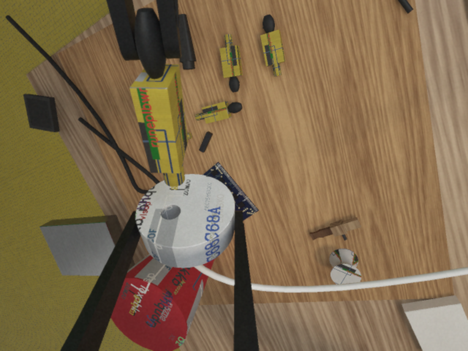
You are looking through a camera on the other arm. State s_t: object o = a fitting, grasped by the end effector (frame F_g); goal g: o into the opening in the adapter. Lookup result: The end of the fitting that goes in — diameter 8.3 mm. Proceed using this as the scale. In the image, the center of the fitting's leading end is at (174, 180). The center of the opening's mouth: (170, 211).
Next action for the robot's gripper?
Move the fitting 5 mm left and 6 mm to the far side. Then guide it straight in.
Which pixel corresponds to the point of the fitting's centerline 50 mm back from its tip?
(152, 50)
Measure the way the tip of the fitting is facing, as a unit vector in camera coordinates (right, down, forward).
[-0.02, 0.76, 0.65]
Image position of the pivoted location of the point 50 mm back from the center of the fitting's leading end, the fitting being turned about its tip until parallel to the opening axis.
(148, 50)
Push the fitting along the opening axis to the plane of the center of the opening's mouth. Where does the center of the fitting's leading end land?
(182, 217)
